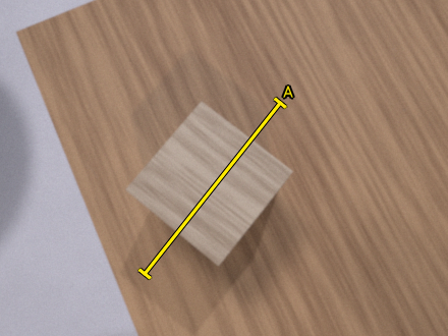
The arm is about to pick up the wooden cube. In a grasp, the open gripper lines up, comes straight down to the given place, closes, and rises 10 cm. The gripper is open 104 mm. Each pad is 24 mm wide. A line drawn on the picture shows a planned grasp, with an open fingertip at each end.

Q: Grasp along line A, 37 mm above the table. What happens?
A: It's held firmly, and lifts cleanly.
